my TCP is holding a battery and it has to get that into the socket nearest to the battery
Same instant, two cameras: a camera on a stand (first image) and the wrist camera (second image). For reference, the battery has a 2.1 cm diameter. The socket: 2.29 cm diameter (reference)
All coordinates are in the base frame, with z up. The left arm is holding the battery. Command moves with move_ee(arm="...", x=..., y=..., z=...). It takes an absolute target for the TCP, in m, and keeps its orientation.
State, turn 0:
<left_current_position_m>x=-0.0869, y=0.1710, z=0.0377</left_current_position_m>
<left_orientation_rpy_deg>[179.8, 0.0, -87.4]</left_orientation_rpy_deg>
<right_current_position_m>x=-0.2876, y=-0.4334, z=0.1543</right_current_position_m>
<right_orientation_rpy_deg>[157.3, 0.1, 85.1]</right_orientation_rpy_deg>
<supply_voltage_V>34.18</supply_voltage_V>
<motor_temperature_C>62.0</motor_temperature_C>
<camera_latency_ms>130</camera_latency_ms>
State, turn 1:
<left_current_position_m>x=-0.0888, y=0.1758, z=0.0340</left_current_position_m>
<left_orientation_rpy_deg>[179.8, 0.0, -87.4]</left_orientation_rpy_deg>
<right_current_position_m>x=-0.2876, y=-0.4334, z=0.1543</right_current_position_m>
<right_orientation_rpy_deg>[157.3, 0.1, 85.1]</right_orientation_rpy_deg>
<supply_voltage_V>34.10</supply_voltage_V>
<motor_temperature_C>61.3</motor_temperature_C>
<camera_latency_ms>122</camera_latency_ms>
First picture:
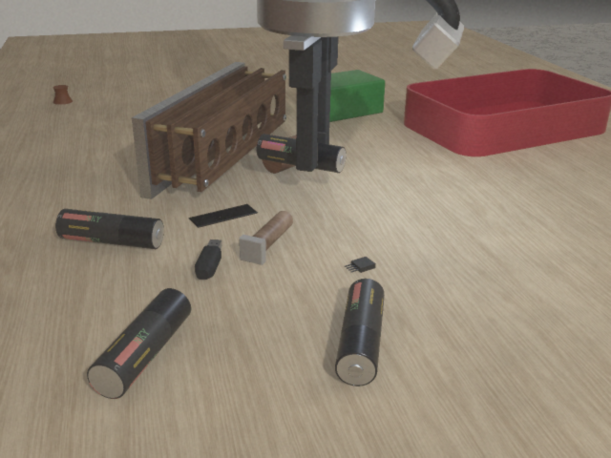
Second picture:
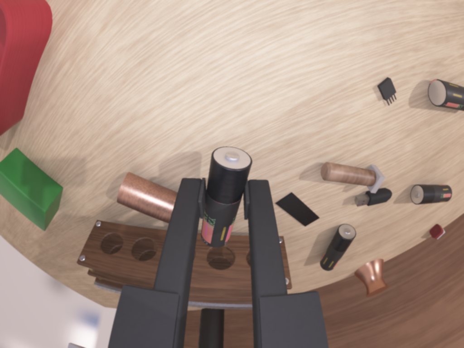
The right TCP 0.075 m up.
move_ee(arm="right", x=-0.2876, y=-0.4334, z=0.2293)

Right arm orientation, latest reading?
[157.3, 0.1, 85.1]

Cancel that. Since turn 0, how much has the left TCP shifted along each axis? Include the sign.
x=-0.0019, y=0.0048, z=-0.0037
